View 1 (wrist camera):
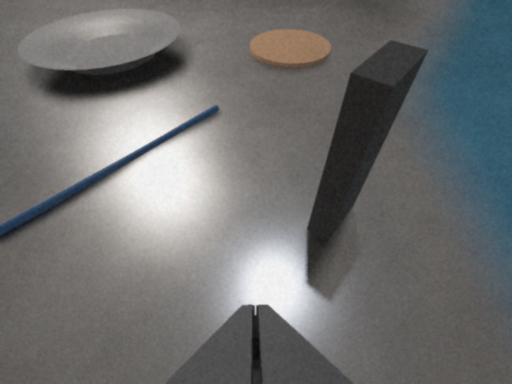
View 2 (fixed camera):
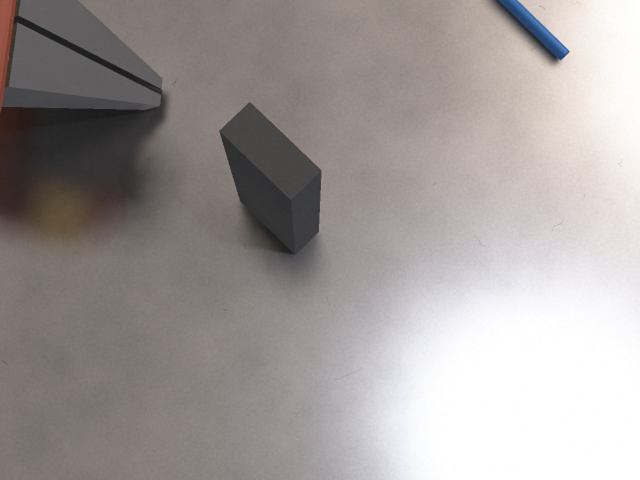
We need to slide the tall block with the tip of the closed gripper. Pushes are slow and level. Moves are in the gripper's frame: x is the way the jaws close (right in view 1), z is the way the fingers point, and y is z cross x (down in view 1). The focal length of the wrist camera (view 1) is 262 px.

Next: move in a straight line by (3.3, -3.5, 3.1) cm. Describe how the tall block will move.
It slides, and turns clockwise by about 5° (seen from above).
